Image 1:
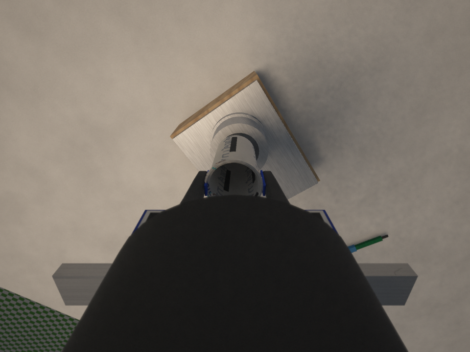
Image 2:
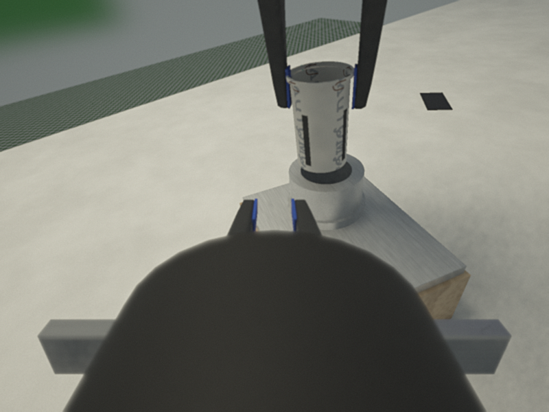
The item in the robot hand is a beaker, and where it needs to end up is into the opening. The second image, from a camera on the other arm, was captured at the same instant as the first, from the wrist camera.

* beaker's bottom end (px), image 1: [235, 153]
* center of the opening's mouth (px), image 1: [239, 152]
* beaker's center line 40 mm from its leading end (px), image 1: [234, 179]
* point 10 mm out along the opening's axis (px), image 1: [239, 157]
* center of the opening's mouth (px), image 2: [325, 169]
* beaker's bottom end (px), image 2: [321, 159]
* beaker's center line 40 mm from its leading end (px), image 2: [320, 88]
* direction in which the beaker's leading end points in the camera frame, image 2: [0.11, 0.77, 0.63]
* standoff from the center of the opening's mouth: 6 mm
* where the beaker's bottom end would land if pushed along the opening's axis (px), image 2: [321, 168]
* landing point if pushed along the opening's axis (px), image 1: [235, 150]
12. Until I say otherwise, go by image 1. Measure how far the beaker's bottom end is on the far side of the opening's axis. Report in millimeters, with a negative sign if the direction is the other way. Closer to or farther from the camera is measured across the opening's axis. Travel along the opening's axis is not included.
-1
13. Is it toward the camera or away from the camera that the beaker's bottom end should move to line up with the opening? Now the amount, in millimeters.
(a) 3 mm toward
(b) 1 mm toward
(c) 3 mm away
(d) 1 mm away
d
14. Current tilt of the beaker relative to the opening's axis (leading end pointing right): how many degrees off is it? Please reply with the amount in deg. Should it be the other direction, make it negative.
1
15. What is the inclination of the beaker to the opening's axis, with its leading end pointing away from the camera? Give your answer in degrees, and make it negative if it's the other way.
0
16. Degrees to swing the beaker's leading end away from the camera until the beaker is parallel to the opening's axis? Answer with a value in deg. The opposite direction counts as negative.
0
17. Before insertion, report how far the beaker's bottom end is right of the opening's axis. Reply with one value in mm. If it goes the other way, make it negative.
-3
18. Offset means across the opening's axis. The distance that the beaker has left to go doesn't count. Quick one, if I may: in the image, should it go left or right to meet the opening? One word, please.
right
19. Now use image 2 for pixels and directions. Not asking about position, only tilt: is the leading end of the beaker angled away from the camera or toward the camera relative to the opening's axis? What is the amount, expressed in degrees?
0 degrees
